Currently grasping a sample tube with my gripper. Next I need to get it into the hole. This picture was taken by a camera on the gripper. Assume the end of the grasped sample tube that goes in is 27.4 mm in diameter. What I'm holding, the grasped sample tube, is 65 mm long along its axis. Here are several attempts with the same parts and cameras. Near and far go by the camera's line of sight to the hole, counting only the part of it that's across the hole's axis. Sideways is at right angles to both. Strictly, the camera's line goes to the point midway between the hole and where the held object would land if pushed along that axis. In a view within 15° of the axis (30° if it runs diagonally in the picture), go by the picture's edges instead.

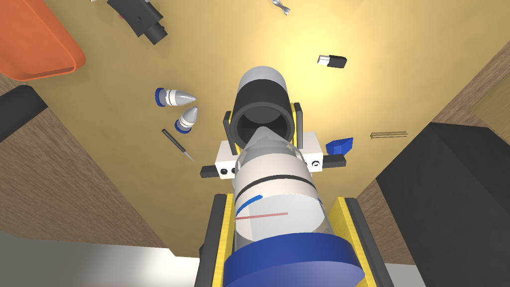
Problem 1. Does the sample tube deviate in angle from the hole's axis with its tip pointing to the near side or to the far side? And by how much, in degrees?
far side, 2°

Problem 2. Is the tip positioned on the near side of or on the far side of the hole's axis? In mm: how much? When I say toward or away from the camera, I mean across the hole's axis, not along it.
near side, 7 mm

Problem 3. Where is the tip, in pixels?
[262, 132]

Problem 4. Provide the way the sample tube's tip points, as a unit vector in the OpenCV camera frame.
[-0.08, -0.62, 0.78]

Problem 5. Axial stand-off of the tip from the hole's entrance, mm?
10 mm

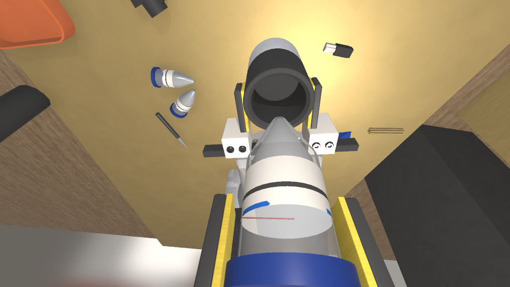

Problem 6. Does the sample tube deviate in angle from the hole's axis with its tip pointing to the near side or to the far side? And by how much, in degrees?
near side, 5°

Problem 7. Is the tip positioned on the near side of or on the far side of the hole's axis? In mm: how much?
far side, 3 mm

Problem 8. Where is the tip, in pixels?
[279, 122]

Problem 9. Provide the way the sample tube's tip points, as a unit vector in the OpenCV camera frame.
[0.05, -0.73, 0.68]

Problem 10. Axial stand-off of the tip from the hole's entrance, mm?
12 mm

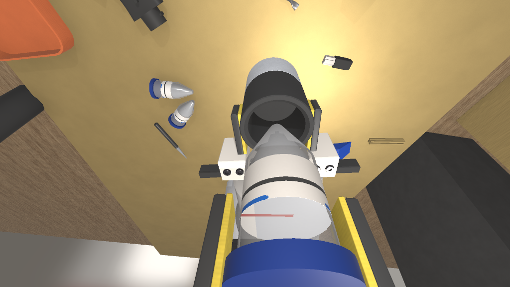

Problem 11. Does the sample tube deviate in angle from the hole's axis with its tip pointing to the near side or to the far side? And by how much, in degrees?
0°

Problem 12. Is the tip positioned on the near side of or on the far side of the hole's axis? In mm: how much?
0 mm

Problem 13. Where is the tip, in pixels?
[276, 129]

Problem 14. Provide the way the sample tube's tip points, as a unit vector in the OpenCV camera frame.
[0.03, -0.65, 0.76]

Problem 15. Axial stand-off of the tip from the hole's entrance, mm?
0 mm

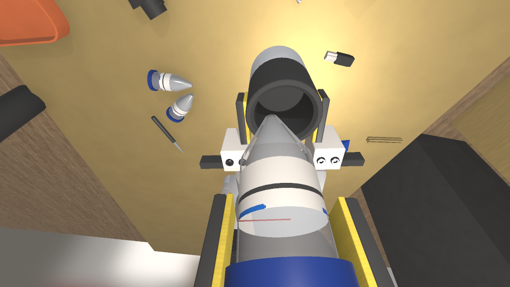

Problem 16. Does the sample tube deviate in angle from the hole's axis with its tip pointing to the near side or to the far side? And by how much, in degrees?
near side, 8°

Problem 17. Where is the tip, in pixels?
[271, 119]

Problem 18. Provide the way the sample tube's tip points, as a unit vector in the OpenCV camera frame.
[-0.01, -0.75, 0.66]

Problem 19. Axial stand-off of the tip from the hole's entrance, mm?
2 mm

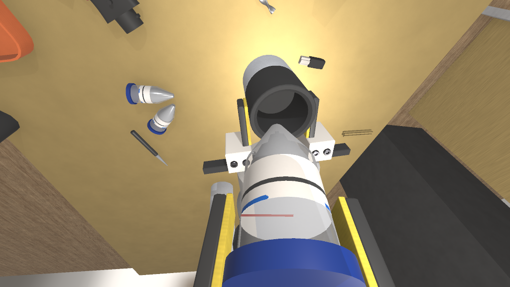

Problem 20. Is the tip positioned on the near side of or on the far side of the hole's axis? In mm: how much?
near side, 3 mm

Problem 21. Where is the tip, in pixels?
[276, 129]

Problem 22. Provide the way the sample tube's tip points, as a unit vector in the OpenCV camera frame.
[0.03, -0.65, 0.76]

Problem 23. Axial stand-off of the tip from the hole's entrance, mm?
11 mm

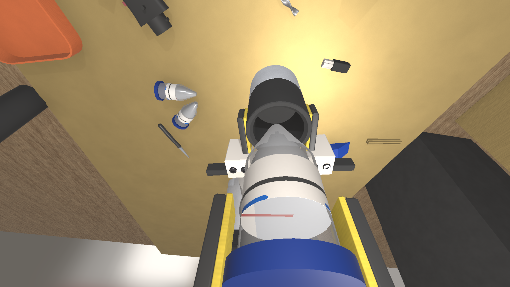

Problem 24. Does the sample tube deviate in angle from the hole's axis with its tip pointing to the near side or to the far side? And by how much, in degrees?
0°

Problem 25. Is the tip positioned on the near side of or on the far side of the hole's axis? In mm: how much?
near side, 8 mm

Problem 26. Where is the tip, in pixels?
[276, 129]

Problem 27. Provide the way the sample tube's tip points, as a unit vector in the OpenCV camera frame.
[0.03, -0.65, 0.76]

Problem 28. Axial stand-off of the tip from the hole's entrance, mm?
8 mm

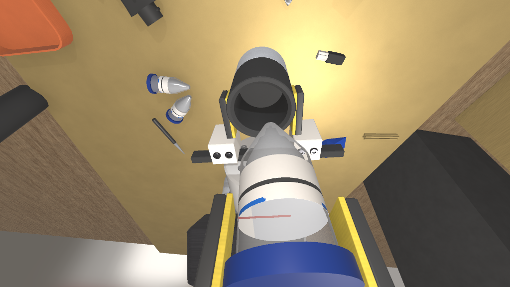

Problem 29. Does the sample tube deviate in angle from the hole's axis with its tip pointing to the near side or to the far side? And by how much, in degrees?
near side, 2°

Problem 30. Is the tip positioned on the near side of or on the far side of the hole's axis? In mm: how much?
far side, 3 mm

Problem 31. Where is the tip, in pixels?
[270, 127]

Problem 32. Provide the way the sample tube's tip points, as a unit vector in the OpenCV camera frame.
[-0.02, -0.67, 0.74]

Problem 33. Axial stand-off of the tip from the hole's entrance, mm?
11 mm
